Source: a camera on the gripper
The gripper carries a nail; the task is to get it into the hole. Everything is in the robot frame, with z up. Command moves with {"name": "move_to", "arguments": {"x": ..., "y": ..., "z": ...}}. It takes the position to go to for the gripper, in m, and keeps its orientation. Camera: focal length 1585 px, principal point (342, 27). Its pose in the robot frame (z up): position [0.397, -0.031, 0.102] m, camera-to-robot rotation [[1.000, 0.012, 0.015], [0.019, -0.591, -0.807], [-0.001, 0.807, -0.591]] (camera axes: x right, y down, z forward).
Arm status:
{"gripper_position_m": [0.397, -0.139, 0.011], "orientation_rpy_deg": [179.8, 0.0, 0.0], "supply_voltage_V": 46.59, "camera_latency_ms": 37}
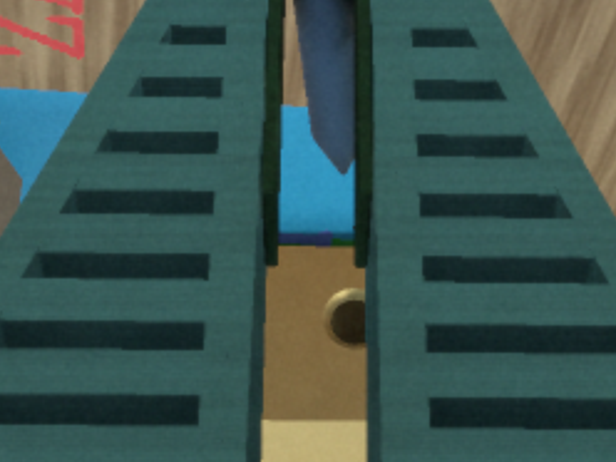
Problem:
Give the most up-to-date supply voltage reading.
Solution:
46.59 V
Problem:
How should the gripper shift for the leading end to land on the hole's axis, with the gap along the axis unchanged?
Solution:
{"name": "move_to", "arguments": {"x": 0.399, "y": -0.139, "z": 0.008}}
